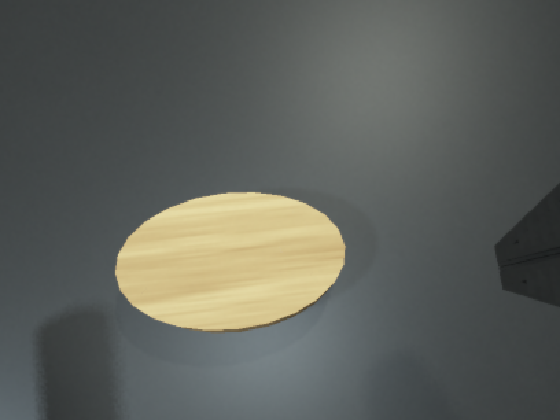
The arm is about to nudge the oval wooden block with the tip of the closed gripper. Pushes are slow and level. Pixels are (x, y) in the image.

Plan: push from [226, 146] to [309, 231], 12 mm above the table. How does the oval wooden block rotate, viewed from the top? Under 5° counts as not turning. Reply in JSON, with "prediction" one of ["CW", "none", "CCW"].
{"prediction": "CW"}
